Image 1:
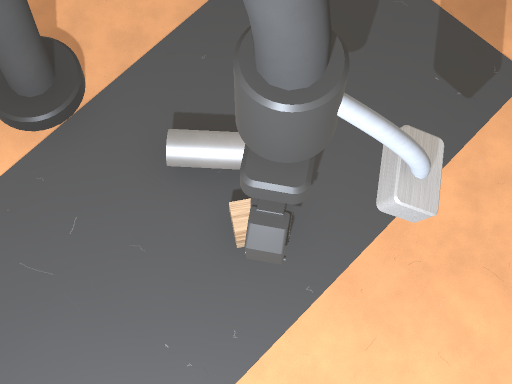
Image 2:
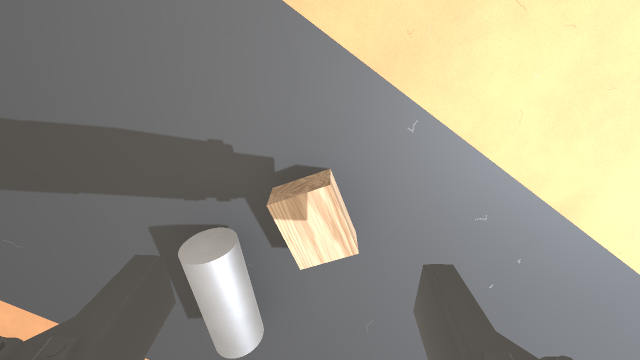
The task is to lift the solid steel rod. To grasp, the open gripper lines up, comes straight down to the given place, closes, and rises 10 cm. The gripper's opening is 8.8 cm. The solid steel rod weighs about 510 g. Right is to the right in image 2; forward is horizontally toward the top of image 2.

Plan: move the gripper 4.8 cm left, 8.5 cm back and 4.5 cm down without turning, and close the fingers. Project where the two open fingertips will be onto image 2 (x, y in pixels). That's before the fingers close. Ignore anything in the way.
(158, 328) and (300, 333)

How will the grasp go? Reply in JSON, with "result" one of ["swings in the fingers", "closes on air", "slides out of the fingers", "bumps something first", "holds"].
{"result": "slides out of the fingers"}
